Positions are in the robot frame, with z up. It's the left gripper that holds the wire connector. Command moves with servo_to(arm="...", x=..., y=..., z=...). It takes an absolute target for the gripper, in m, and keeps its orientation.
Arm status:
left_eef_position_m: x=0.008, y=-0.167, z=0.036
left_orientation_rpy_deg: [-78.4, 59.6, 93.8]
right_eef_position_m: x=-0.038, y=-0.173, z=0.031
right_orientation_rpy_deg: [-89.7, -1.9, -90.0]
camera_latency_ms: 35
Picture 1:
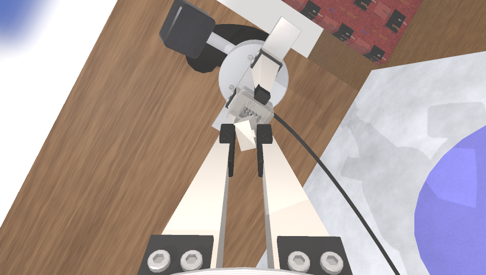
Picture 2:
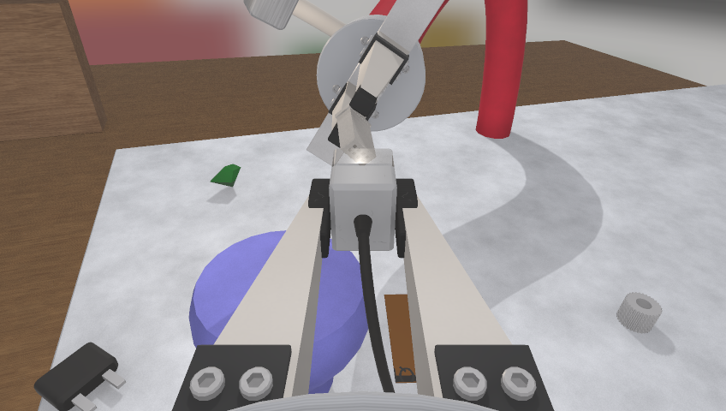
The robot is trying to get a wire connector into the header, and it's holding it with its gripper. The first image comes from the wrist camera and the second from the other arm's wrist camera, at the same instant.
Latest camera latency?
35 ms
